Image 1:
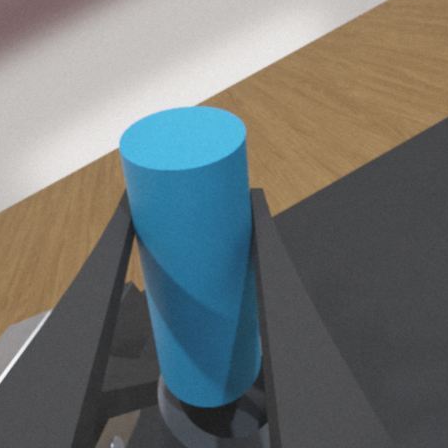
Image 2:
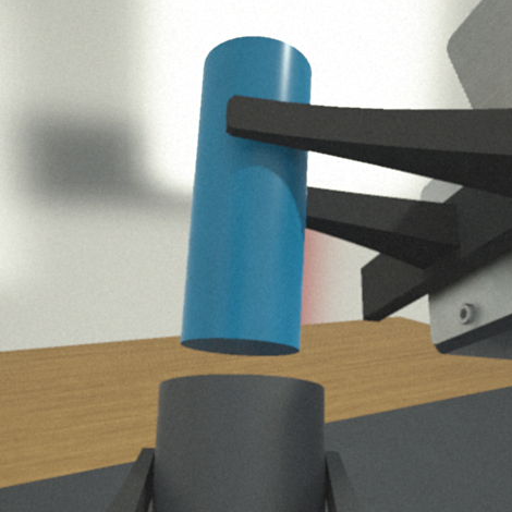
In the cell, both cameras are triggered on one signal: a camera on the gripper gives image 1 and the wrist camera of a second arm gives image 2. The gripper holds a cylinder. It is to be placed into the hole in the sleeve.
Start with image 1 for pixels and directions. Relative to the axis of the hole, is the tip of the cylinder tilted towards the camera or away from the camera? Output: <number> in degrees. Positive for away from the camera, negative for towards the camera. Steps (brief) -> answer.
Tip at [210, 357]
50 mm back along its center line: [183, 141]
If it were straight, that would be at [211, 138]
The difference has a component of 2.5 px towards the camera
At about 3.07 px/mm, that's 2.5 / 3.07 = 0.8 mm
Its rear end leans asin(0.8 / 50) = 1° that way, so its tip points away from the camera
So: 1

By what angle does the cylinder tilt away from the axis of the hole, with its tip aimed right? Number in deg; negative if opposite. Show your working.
Tip at [210, 357]
50 mm back along its center line: [183, 141]
If it were straight, that would be at [211, 138]
The difference has a component of 27.9 px left
At about 6.22 px/mm, that's 27.9 / 6.22 = 4.5 mm
Its rear end leans asin(4.5 / 50) = 5° that way, so its tip points right
So: 5

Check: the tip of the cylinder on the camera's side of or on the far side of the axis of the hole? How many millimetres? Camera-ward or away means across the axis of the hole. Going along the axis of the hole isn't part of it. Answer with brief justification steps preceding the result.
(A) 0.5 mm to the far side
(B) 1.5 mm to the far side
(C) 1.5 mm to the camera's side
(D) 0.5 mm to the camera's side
Image 1: tip at [210, 357], hole at [228, 386]
Image 2: tip at [240, 348], hole at [242, 388]
Let g be the gap along the axis, d the offset away from image 1's camera, and s the offset to the right in image 1
s ≈ -3.7 mm
In image 1 it looks 4.8 mm out along the axis: 0.59 g + 0.81 d + 0.02 s = 4.8
In image 2 it looks 6.8 mm out along the axis: 0.99 g + 0.03 d - 0.15 s = 6.8
Solving: g = 6.3 mm, d = 1.5 mm
So: B

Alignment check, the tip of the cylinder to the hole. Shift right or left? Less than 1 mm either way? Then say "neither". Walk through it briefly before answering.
Tip at [210, 357], hole at [228, 386]
Gap along the axis ≈ 6.3 mm
Pushed straight in, it lands at [210, 379]
Its miss has a component of 18.0 px left
Scale that way ≈ 4.91 px/mm
Offset = 18.0 / 4.91 = 3.7 mm
So: Right
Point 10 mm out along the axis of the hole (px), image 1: [229, 351]
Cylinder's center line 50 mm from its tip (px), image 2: [257, 79]
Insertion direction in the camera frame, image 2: [-0.02, 0.97, -0.24]
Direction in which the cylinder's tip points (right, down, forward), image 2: [-0.06, 0.99, -0.16]
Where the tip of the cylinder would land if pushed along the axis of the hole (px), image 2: [239, 384]

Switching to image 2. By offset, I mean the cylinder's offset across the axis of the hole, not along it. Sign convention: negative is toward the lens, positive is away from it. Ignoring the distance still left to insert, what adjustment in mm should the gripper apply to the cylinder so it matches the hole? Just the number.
3.9

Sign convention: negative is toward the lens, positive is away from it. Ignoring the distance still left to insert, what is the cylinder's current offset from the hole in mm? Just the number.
-3.9

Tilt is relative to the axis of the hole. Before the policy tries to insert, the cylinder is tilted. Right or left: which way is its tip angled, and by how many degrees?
Left, 2 degrees

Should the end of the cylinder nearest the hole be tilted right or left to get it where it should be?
right
